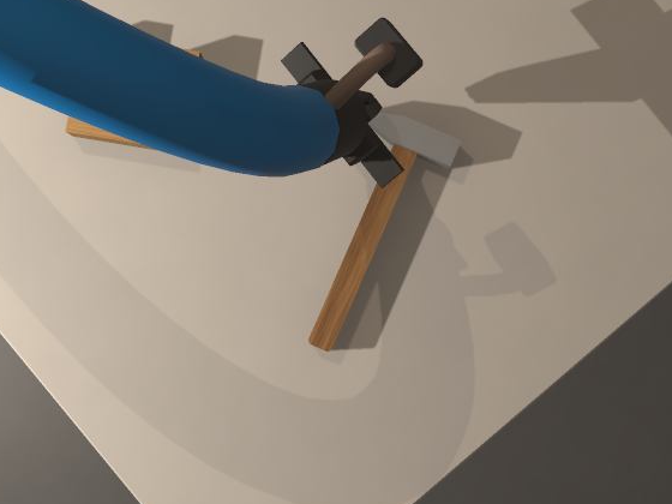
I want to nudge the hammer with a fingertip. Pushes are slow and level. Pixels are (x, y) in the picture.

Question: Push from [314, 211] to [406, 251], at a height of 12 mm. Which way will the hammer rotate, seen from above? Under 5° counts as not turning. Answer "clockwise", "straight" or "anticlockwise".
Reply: anticlockwise
